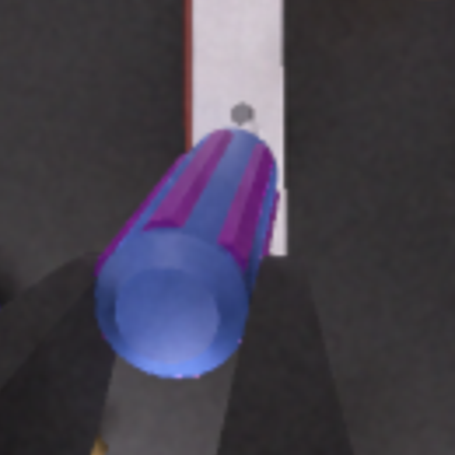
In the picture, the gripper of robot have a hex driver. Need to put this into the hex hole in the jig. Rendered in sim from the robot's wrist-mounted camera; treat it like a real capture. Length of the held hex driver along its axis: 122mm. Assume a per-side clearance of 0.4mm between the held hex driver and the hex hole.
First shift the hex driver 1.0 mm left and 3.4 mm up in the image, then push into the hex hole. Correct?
No. Swing the hex driver's back end 9.0° right and 6.6° up in the image, pivoting on its tip. Then make that move, and guide it straight in.

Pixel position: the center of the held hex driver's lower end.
(251, 130)

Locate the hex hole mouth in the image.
(242, 114)

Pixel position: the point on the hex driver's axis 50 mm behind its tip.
(231, 175)

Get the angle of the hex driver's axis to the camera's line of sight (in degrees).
10.3°

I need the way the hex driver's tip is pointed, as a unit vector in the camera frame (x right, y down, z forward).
[0.01, -0.03, 1.00]

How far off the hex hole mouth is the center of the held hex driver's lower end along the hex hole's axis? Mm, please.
Can't tell exactly when looking along the axis: probably 1 to 25 mm. A look from the side would help.

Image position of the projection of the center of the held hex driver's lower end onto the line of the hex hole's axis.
(247, 116)

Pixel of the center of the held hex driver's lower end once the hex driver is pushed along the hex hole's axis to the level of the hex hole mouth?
(246, 127)
